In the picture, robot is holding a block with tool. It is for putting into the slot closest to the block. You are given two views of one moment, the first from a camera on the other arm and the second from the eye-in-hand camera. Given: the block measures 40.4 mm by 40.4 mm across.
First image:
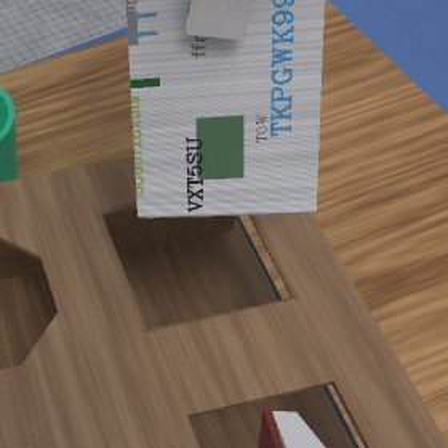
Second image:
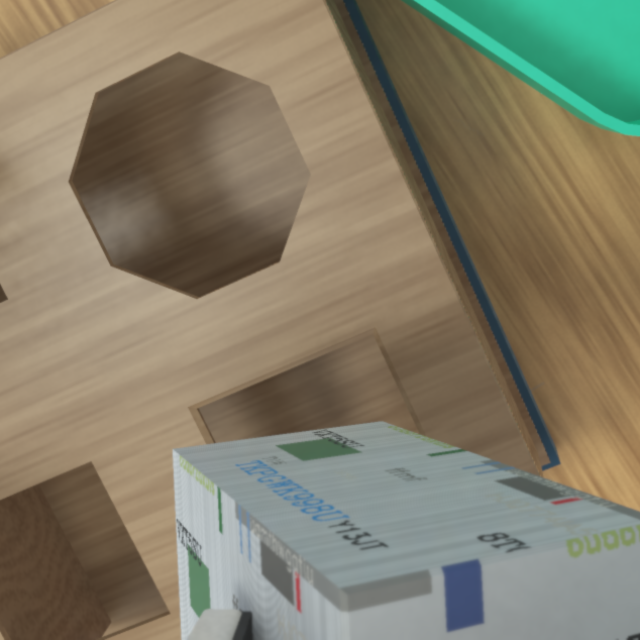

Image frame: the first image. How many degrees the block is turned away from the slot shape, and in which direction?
24° clockwise
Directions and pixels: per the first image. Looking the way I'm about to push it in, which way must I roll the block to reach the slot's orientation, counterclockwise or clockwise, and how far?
Counterclockwise, 24°.
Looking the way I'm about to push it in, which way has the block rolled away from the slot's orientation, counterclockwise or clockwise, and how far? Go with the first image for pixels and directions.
Clockwise, 24°.
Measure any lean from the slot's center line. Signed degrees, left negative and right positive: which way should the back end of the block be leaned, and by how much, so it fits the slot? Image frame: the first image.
+14°
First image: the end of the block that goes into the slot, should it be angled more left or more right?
left
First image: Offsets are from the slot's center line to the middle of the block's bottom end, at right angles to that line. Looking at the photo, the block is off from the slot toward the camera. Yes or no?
Yes
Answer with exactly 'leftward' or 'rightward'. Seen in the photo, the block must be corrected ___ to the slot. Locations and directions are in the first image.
leftward
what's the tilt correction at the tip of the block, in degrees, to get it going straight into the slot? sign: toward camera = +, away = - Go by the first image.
-28°
